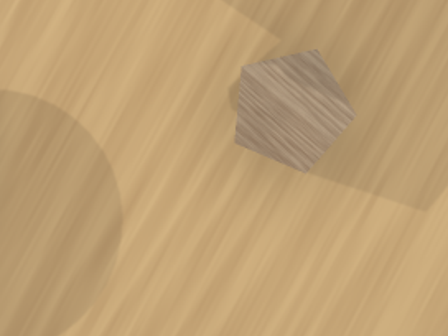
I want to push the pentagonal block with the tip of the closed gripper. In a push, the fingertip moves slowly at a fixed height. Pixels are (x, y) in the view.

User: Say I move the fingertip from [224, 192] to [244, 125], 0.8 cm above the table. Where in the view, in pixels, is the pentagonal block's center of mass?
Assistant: [289, 112]

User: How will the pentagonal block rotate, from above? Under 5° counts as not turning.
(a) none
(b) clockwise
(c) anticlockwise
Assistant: b
